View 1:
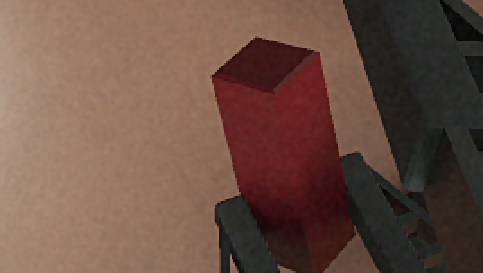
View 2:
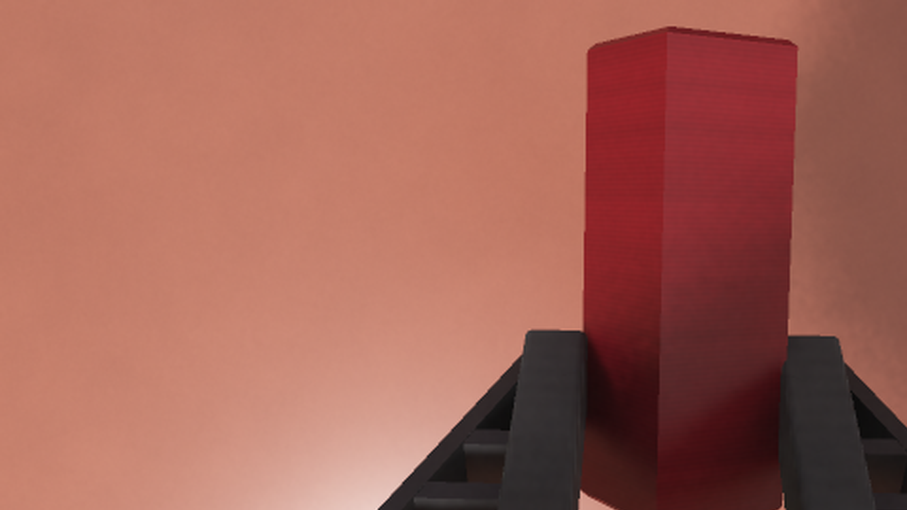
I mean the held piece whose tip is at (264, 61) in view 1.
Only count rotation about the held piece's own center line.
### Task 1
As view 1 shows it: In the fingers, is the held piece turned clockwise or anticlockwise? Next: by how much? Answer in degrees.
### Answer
anticlockwise, 32°
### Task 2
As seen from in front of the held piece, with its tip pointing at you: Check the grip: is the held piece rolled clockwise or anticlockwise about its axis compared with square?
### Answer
anticlockwise
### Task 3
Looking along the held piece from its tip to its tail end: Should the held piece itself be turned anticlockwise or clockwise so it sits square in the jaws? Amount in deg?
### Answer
clockwise, 32°
